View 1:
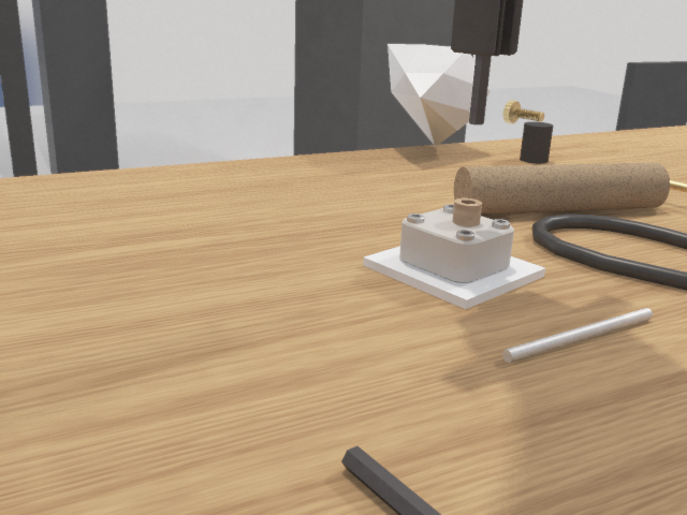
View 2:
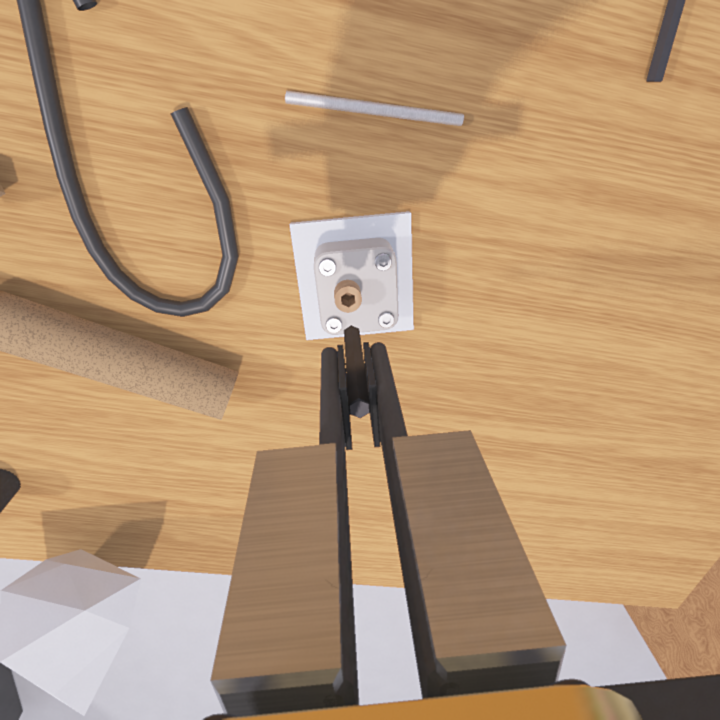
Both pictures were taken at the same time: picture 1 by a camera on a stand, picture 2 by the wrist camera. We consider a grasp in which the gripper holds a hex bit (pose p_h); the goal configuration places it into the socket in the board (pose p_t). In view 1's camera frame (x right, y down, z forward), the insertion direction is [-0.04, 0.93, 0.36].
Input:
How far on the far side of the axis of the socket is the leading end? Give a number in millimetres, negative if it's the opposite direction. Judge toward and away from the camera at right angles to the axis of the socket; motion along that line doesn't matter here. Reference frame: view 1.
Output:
0.0

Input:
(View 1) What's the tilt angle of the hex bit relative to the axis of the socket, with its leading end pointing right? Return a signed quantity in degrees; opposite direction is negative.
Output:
0

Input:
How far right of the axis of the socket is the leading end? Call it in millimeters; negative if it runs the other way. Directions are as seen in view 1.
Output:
0.0

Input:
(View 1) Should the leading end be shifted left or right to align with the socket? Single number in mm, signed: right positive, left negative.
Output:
0.0

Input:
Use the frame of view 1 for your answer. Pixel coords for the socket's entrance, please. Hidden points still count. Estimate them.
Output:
[468, 202]

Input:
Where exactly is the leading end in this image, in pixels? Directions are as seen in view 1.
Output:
[476, 124]

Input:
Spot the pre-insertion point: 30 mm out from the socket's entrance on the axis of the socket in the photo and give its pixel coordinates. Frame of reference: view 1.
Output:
[476, 125]

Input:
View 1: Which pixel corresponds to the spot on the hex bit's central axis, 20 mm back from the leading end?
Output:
[482, 69]

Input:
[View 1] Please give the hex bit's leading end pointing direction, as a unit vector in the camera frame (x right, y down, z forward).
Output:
[-0.04, 0.93, 0.36]

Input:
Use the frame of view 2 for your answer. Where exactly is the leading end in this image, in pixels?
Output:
[351, 332]

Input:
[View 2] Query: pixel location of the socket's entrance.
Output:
[348, 299]

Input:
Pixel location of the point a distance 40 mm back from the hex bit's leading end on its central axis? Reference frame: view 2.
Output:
[358, 398]

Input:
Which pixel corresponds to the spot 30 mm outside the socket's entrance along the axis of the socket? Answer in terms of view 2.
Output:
[351, 332]

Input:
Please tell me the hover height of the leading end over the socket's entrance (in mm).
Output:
30.4 mm

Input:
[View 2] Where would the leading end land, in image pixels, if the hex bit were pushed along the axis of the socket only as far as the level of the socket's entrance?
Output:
[348, 299]

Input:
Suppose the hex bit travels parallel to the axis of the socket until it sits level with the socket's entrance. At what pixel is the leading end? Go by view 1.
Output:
[468, 202]

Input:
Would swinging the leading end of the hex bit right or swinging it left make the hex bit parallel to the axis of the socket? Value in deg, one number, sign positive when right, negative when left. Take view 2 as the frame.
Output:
0
